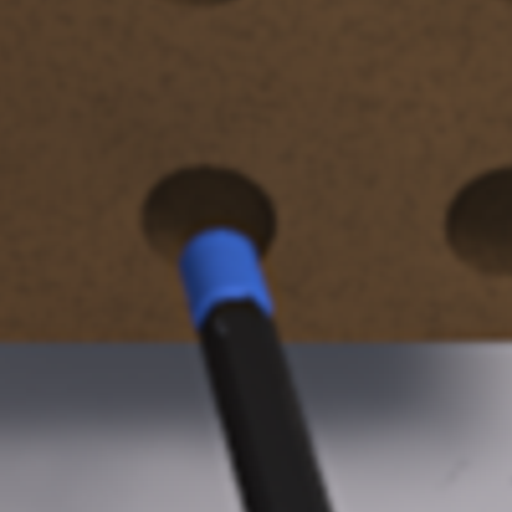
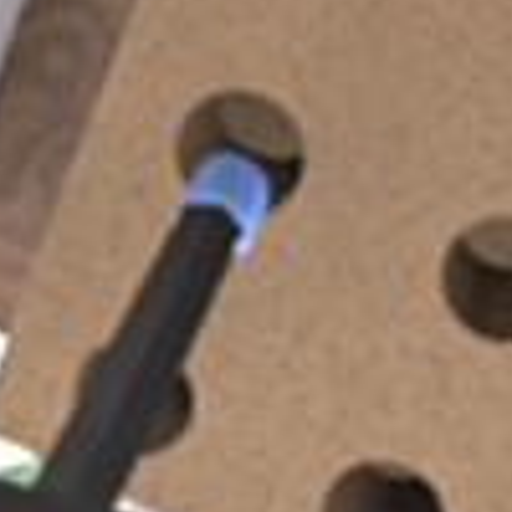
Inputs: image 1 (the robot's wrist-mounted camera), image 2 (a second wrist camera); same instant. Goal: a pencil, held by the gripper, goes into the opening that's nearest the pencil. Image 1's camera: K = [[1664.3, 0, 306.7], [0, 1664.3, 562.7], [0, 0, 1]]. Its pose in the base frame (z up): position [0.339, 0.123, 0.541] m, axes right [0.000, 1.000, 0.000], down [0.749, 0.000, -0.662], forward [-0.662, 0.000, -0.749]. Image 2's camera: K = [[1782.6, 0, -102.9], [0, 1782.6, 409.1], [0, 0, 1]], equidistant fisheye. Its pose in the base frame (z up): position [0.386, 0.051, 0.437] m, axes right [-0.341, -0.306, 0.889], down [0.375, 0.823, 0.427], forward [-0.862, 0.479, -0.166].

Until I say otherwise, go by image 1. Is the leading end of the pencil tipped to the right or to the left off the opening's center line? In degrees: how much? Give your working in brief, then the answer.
Leading end at (215, 257)
30 mm back along its center line: (268, 441)
If it were straight, that would be at (204, 452)
The difference has a component of 62.9 px to the right
At about 10.31 px/mm, that's 62.9 / 10.31 = 6.1 mm
Its rear end leans asin(6.1 / 30) = 12° that way, so its leading end points to the left
Answer: Left, 12°

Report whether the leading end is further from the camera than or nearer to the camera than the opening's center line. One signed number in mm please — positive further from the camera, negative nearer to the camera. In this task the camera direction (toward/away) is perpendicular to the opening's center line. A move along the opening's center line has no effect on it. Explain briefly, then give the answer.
Image 1: leading end at (215, 257), opening at (208, 222)
Image 2: leading end at (233, 183), opening at (239, 154)
Let g be the gap along the axis, d the offset away from image 1's camera, and s the offset to the right in image 1
s ≈ 1.0 mm
In image 1 it looks 3.7 mm out along the axis: 0.6 g + 0.8 d = 3.7
In image 2 it looks 1.2 mm across the axis (right is positive): -1.0 d + 0.09 s = 1.2
Solving: g = 7.6 mm, d = -1.1 mm
Answer: -1.1
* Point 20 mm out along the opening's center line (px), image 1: (201, 340)
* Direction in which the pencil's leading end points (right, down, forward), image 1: [-0.21, -0.72, 0.67]
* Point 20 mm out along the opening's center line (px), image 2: (208, 201)
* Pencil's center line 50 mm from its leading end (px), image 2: (107, 432)
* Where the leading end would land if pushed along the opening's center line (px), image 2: (244, 166)
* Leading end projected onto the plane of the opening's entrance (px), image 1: (218, 215)
